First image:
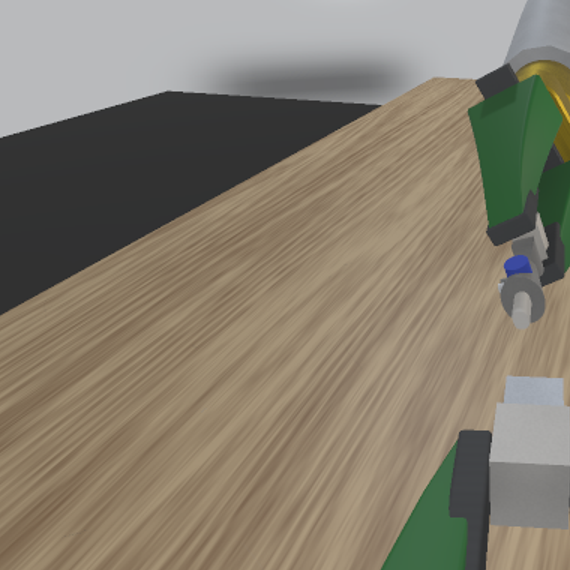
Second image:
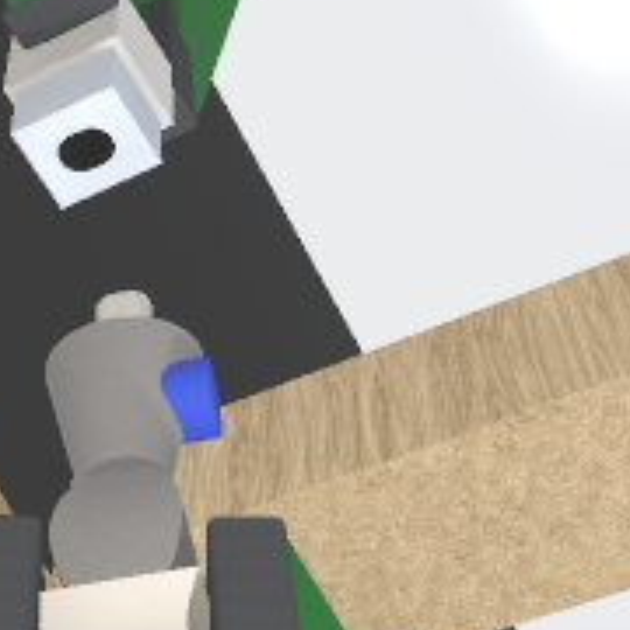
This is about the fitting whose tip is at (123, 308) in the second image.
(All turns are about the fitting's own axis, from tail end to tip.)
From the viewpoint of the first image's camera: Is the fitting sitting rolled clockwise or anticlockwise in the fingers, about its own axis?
Clockwise
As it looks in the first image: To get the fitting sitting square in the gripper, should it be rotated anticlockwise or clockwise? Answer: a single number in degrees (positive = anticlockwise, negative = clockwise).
13
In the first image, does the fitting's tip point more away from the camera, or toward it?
Toward
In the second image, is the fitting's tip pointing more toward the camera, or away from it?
Away
